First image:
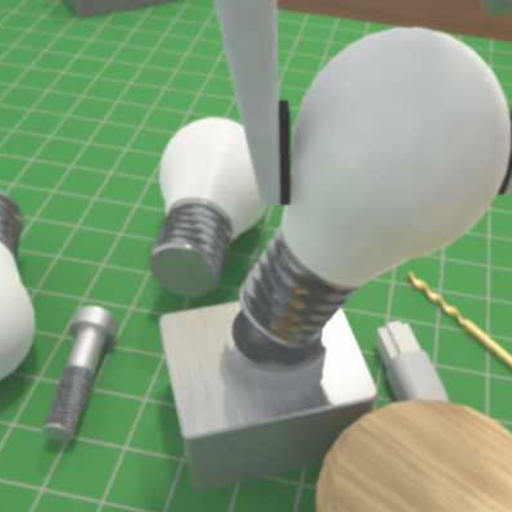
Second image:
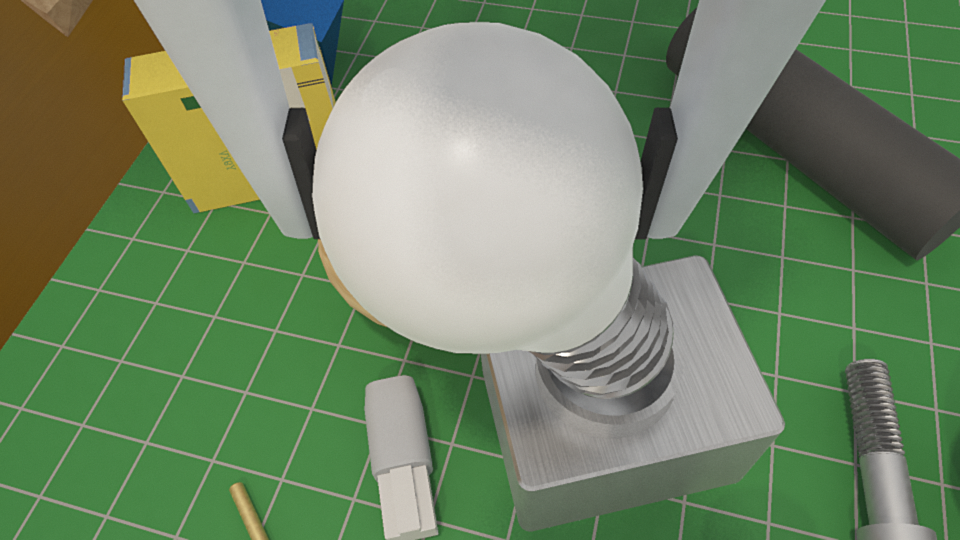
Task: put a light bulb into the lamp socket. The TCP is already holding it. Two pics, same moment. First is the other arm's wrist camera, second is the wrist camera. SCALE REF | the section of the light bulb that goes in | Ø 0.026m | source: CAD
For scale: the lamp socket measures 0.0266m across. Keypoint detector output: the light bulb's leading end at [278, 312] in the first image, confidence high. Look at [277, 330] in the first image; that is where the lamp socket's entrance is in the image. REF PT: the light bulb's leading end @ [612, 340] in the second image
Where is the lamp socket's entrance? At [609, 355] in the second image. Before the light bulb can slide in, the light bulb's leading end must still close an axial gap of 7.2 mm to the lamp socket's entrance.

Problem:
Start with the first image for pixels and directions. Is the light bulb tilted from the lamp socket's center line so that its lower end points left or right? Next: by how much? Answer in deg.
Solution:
left, 26°
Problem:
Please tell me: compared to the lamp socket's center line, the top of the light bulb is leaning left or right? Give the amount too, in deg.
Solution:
right, 26°
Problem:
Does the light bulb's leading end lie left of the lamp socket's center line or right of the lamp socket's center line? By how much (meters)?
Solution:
right, 0.0001 m
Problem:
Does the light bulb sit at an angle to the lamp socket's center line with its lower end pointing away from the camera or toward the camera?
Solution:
toward
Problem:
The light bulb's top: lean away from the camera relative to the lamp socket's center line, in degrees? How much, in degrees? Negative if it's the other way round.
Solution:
4
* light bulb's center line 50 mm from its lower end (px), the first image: [384, 169]
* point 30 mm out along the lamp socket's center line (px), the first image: [281, 251]
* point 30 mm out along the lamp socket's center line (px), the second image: [626, 277]
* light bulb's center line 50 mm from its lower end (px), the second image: [493, 209]
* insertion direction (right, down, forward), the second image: [0.05, 0.55, 0.83]
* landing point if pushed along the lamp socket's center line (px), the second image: [608, 356]
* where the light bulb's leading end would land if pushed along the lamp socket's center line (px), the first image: [277, 329]
